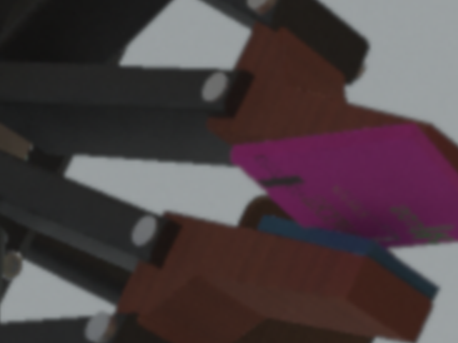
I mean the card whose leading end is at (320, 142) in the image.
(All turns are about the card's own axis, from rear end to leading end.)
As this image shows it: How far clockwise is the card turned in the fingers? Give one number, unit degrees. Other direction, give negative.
-24
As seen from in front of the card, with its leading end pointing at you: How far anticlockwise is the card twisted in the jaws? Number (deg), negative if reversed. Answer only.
24
